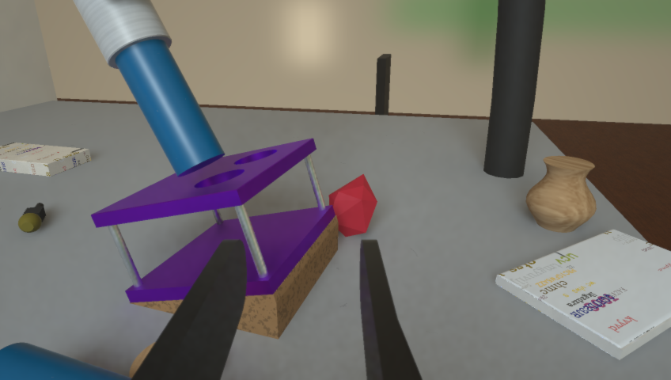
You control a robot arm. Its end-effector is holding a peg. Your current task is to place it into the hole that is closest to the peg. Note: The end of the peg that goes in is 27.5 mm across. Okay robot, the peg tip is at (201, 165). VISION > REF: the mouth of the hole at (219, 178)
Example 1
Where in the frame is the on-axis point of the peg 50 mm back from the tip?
(156, 81)
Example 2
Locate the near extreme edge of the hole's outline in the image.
(221, 182)
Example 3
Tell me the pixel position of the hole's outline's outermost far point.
(217, 174)
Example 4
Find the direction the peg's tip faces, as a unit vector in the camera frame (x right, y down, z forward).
[0.46, 0.89, 0.08]
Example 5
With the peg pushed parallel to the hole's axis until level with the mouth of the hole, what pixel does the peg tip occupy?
(208, 182)
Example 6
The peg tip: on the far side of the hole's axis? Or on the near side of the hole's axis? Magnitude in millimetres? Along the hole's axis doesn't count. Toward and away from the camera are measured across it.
Hard to tell from this view: somewhere between 13.0 mm to the near side and 1.0 mm to the far side. I'd look again from closer, or from another side.
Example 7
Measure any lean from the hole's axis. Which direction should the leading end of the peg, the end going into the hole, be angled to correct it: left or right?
left
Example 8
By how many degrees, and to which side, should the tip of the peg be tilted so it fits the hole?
8° to the left
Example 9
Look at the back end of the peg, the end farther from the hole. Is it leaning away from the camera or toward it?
Away
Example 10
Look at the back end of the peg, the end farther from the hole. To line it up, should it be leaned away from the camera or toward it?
Toward it
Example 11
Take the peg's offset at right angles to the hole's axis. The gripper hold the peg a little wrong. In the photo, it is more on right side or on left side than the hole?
Left side
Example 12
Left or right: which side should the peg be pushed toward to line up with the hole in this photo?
right
